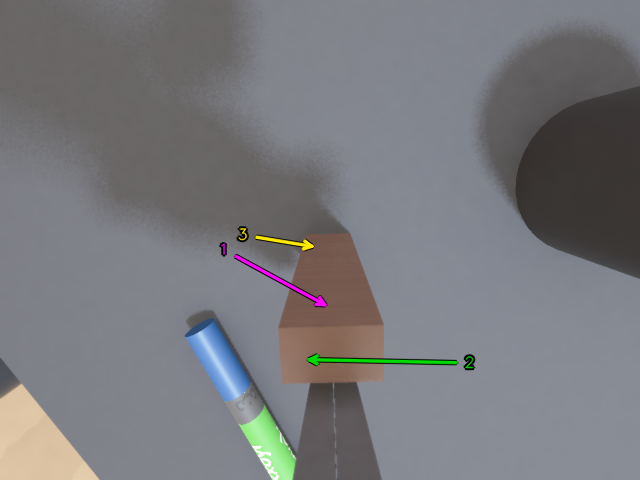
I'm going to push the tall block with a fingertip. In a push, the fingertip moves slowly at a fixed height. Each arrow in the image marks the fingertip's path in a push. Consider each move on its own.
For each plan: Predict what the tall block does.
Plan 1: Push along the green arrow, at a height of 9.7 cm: It starts to tip over.
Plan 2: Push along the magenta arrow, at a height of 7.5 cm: It starts to tip over.
